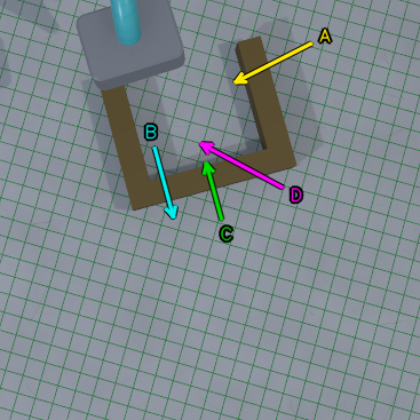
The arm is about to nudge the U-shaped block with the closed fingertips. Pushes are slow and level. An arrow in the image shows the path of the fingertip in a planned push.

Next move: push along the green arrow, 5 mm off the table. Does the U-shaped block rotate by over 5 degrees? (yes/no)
no
